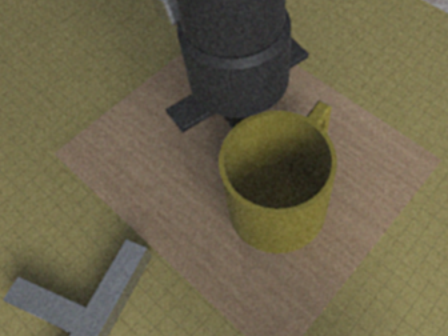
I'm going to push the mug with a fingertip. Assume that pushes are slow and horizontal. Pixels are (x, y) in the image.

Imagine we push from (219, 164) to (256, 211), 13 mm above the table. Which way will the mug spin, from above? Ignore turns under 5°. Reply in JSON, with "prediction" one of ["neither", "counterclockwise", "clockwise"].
{"prediction": "counterclockwise"}
